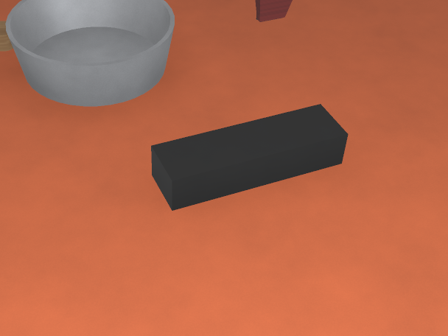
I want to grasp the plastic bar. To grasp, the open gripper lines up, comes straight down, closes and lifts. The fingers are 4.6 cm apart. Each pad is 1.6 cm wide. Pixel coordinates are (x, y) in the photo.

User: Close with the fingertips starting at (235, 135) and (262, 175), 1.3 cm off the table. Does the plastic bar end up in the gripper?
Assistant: Yes
